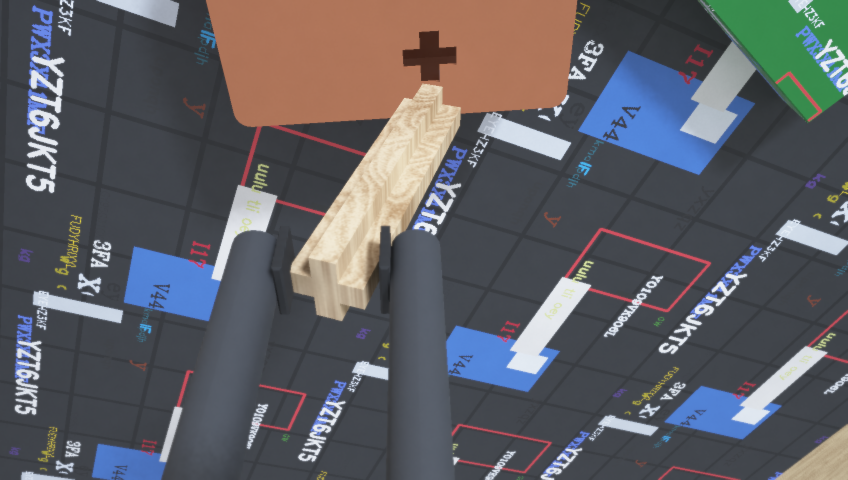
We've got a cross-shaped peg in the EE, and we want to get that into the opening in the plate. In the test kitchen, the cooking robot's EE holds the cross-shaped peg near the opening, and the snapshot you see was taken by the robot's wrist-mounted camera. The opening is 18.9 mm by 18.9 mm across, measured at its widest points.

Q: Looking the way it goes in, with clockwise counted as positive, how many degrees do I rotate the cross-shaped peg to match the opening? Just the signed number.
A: -3.1

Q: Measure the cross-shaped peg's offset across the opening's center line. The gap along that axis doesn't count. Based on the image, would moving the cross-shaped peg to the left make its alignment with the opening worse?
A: Yes

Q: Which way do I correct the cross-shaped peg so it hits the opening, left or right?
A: right

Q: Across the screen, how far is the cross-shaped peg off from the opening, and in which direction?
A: 2 mm to the left

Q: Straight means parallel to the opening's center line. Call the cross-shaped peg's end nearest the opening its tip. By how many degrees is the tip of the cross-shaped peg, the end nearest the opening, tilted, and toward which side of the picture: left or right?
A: 21.3° to the right

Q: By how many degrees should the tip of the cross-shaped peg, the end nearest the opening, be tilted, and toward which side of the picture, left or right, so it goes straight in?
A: 21.3° to the left

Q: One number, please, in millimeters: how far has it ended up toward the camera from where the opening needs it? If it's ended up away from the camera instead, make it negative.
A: -4 mm
